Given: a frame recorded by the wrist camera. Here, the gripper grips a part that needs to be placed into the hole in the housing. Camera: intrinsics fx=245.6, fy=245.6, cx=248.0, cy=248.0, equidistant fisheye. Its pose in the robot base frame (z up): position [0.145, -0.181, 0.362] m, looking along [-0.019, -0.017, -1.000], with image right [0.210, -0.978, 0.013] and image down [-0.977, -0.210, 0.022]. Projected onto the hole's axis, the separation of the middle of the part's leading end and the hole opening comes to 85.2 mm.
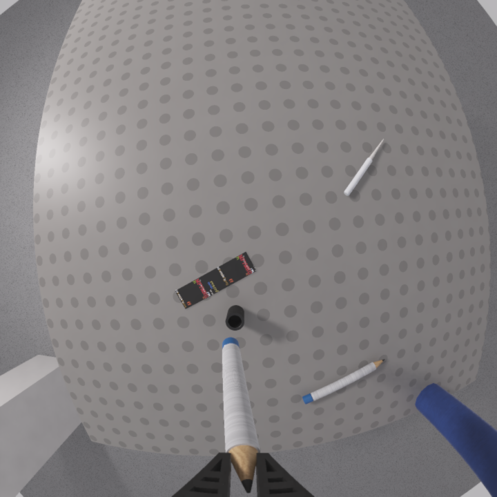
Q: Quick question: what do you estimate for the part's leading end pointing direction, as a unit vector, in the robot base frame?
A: [-0.02, 0.09, -1.00]

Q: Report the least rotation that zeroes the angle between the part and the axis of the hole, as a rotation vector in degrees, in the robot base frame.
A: [-5, -1, 0]

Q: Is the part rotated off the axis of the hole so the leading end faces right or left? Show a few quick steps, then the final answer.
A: Leading end at (230, 344)
50 mm back along its center line: (233, 374)
If it were straight, that would be at (226, 374)
The difference has a component of 7.3 px right
At about 1.56 px/mm, that's 7.3 / 1.56 = 4.7 mm
Its tail end leans asin(4.7 / 50) = 5° that way, so its leading end points left
Answer: Left

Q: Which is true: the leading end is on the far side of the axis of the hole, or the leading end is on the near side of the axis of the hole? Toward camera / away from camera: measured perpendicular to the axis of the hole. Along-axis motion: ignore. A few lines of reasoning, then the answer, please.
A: Leading end at (230, 344), hole at (234, 321)
Gap along the axis ≈ 85.2 mm
Pushed straight in, it lands at (234, 315)
Its miss has a component of 6.4 px to the near side
Scale that way ≈ 0.8 px/mm
Offset = 6.4 / 0.8 = 8.0 mm
Answer: Near side

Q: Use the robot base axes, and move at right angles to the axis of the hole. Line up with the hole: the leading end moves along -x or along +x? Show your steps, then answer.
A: Move right ≈ 1.3 mm, along [0.07, -1.00, 0.00]
Move to the far side ≈ 8.0 mm, along [-1.00, -0.07, 0.00]
x: 1.3 × 0.07 + 8.0 × -1.0 = -7.9 mm
Answer: -x

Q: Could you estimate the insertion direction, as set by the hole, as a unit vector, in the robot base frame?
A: [0.00, 0.00, -1.00]

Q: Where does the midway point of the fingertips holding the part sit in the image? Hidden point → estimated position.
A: (243, 458)

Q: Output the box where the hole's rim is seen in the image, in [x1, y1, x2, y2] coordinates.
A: [228, 315, 241, 327]

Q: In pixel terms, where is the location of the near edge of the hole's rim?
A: (235, 315)

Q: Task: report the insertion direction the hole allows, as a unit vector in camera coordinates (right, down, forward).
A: [-0.01, -0.02, 1.00]

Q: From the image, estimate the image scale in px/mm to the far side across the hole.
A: 0.8
